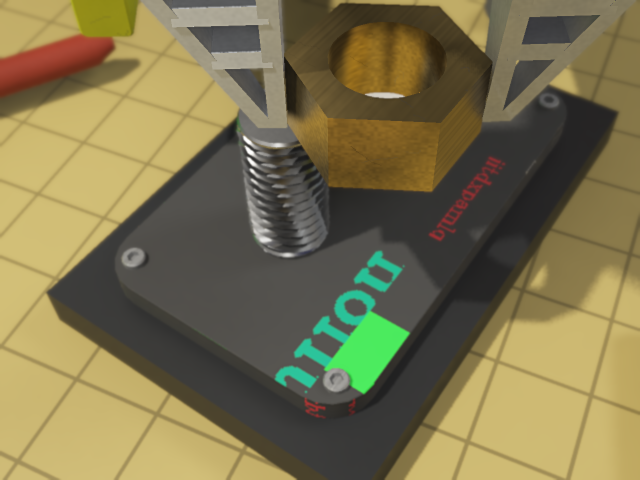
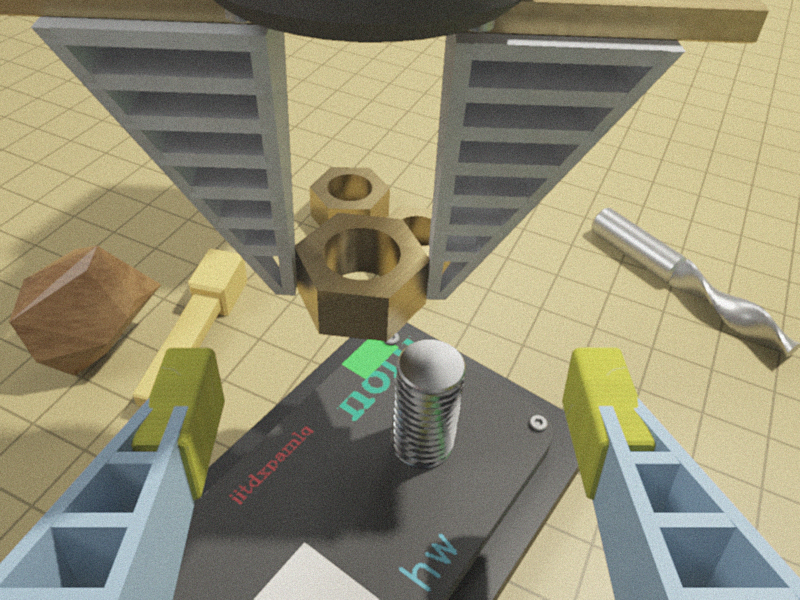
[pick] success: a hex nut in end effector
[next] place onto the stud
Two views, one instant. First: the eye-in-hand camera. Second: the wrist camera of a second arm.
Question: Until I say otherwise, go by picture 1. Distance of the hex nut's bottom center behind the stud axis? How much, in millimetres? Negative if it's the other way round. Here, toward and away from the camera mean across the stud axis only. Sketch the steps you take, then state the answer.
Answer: Picture 1: bottom at (383, 128), stud at (281, 113)
Picture 2: bottom at (361, 297), stud at (431, 364)
Let g be the gap along the axis, d the offset away from picture 1's camera, and s the offset to the right in picture 1
s ≈ 16.5 mm
In picture 1 it looks -3.5 mm out along the axis: 0.74 g + 0.67 d - 0.05 s = -3.5
In picture 2 it looks 12.9 mm out along the axis: 0.65 g - 0.76 d - 0.08 s = 12.9
Solving: g = 7.5 mm, d = -12.3 mm
So: -12.3
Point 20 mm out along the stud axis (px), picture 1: (273, 15)
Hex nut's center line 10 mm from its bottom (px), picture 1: (385, 78)
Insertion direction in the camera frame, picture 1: [0.02, 0.62, 0.78]
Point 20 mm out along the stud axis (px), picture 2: (439, 300)
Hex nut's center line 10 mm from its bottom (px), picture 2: (361, 265)
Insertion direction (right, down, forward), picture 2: [-0.04, 0.71, 0.70]
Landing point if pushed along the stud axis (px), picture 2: (361, 320)
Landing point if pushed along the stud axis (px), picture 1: (381, 163)
